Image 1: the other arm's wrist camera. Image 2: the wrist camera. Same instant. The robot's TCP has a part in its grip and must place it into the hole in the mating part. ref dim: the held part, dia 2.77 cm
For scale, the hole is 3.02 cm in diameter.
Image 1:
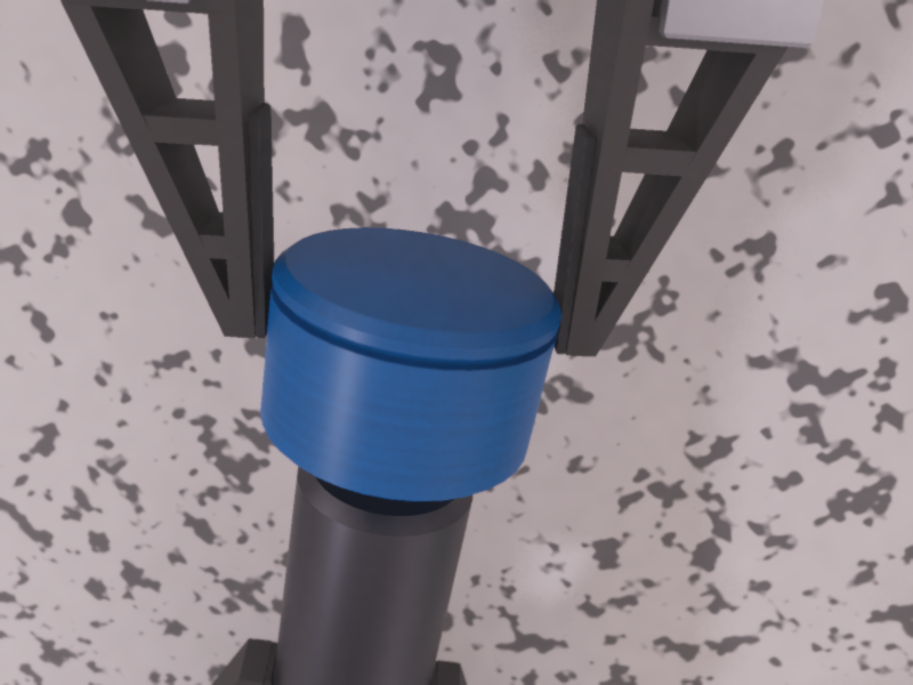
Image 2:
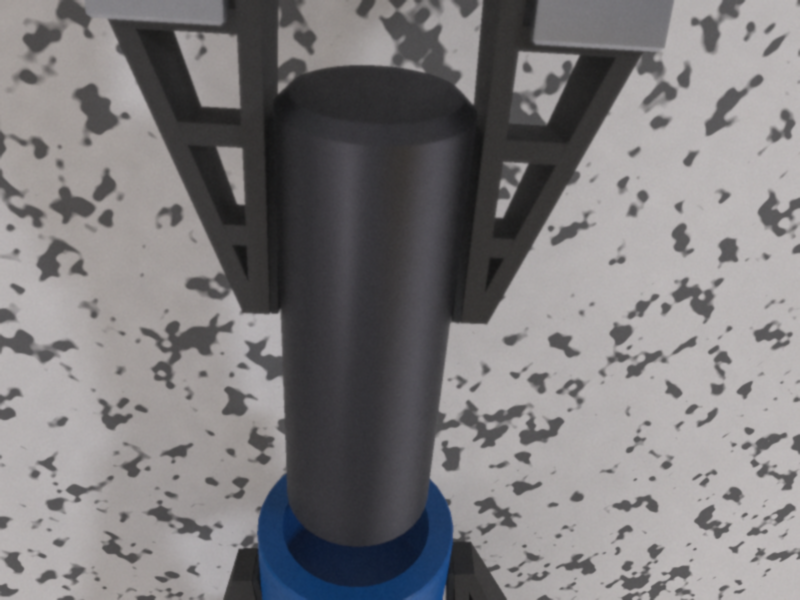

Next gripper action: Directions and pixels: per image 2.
It's lined up and straight, so guide it straight in.
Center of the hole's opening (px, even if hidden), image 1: [396, 420]
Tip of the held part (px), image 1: [388, 467]
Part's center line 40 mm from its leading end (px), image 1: [356, 655]
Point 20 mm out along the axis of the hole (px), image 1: [378, 526]
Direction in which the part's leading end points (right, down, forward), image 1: [0.17, -0.89, -0.41]
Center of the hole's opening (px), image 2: [356, 520]
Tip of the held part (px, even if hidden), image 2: [357, 493]
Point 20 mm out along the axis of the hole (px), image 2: [359, 453]
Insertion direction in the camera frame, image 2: [-0.06, 0.82, 0.57]
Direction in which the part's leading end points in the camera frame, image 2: [-0.06, 0.82, 0.57]
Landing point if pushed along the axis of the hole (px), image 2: [356, 520]
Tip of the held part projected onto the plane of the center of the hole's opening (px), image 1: [396, 420]
